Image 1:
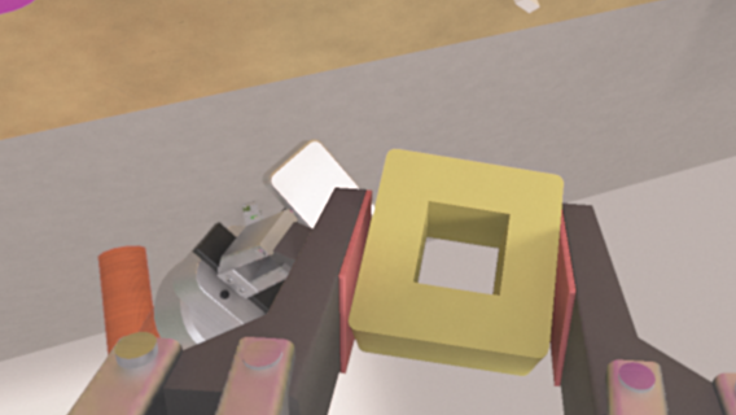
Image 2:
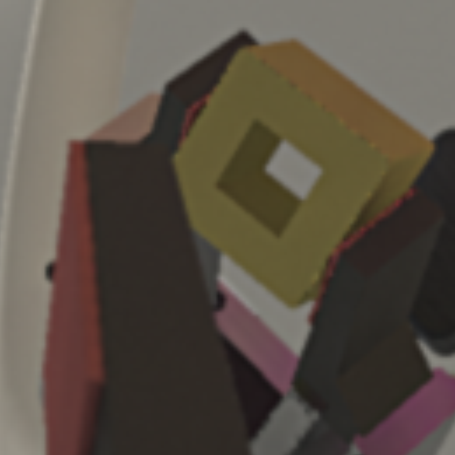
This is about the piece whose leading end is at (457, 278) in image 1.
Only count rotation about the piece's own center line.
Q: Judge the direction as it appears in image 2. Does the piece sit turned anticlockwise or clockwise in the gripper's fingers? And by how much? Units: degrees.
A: 4.6° anticlockwise

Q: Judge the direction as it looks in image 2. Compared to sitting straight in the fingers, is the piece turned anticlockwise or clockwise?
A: anticlockwise

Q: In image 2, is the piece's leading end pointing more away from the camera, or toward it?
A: toward

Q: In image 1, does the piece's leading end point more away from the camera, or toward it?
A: away

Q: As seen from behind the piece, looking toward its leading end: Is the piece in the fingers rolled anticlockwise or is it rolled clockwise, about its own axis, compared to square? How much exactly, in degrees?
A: 4.6° clockwise
